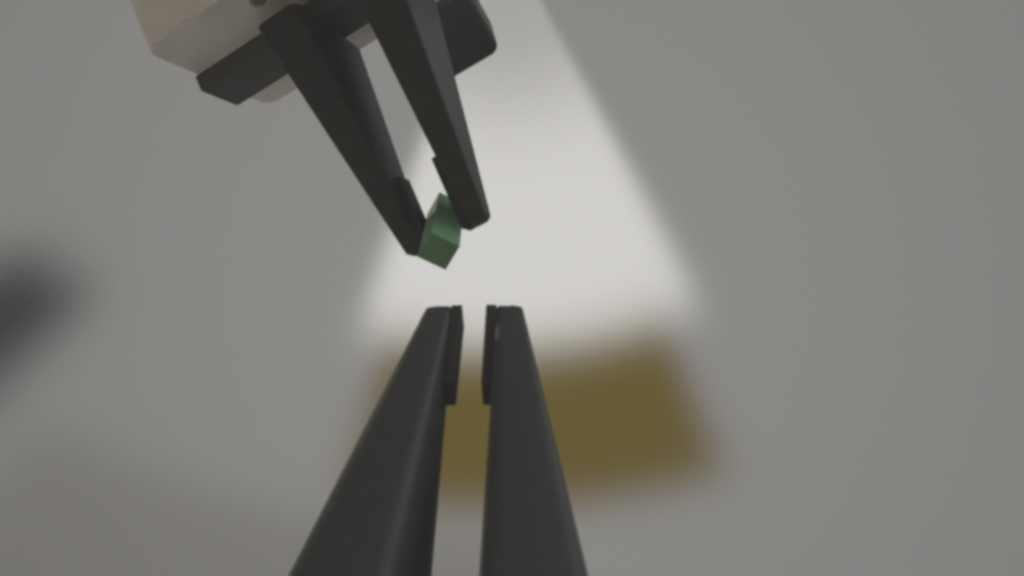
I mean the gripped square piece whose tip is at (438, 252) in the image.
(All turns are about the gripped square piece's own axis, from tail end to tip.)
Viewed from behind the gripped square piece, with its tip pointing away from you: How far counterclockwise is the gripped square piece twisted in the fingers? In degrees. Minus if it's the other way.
-31.6
